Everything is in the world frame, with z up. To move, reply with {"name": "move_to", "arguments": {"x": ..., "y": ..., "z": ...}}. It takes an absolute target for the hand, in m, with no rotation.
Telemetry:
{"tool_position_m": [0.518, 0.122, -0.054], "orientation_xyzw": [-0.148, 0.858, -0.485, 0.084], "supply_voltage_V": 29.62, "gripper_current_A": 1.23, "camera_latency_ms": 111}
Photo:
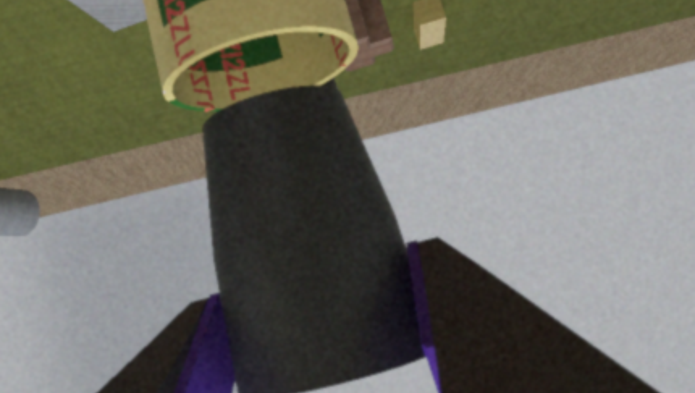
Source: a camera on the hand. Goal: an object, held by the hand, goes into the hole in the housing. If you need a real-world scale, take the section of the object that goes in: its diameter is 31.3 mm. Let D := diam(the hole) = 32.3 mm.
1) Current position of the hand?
[0.518, 0.122, -0.054]
